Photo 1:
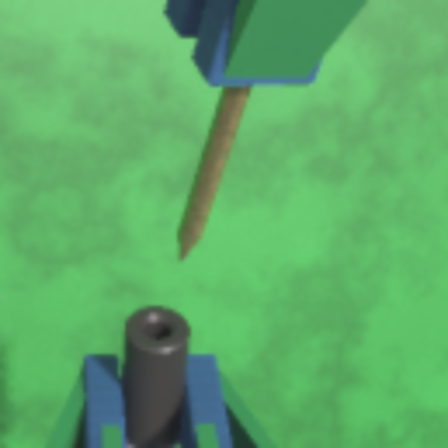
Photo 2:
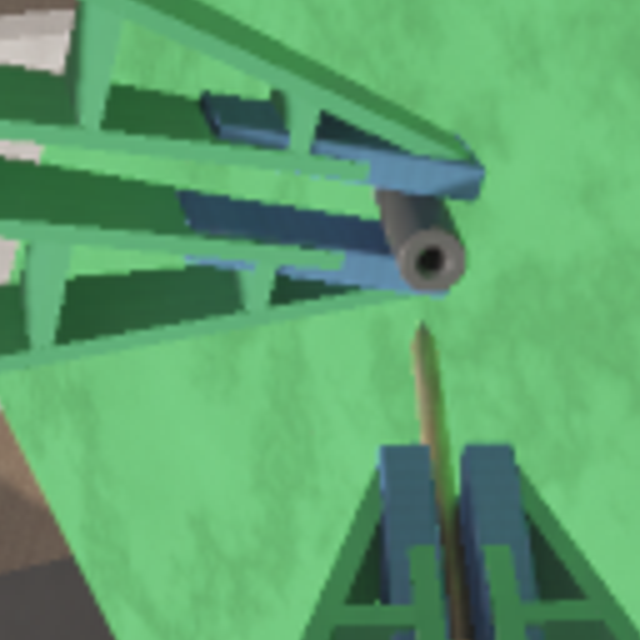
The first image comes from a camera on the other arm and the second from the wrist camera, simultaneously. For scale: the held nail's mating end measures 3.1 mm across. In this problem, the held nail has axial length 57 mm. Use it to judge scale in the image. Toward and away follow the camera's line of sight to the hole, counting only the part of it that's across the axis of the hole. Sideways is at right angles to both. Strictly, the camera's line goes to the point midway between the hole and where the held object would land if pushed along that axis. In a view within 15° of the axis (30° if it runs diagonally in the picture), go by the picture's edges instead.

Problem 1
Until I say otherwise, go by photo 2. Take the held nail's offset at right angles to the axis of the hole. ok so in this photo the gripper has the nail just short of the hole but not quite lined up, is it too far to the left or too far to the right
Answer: too far to the left
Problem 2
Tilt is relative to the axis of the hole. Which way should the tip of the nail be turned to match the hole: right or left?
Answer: Left
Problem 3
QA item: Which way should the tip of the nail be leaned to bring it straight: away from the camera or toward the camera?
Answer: The tip should be leaned 6° away from the camera.
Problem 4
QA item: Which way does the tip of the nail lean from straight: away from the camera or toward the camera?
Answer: The tip leans 6° toward the camera.
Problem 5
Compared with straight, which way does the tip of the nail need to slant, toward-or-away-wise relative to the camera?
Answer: Away from the camera
